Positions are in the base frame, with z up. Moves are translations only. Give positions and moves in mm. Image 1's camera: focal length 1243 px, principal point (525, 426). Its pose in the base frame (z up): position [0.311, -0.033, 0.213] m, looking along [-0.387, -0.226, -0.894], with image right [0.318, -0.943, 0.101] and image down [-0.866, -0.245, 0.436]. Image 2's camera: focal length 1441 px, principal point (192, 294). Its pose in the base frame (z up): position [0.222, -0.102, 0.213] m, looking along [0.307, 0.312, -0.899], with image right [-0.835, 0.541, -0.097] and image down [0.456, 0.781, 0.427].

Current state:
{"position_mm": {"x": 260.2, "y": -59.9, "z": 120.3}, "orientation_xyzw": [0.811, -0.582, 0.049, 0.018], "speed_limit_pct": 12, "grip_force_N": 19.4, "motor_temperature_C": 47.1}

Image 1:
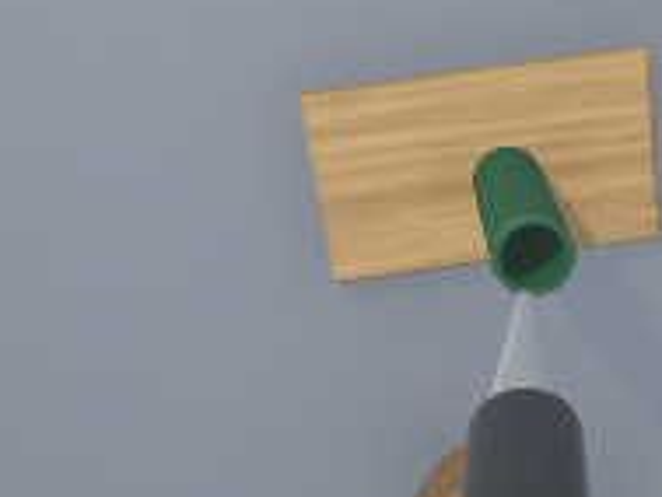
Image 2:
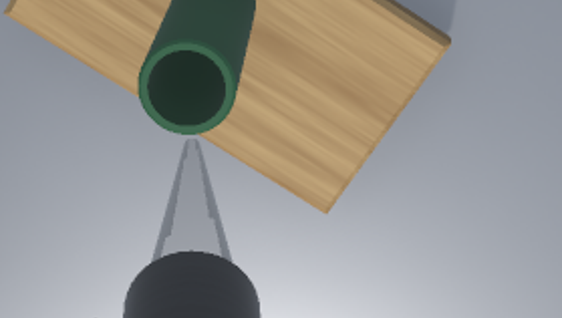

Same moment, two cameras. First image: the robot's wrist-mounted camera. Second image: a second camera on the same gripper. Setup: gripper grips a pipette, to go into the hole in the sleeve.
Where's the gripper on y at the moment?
-59.9 mm

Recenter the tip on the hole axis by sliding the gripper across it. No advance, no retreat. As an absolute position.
{"x": 261.2, "y": -62.5, "z": 120.3}
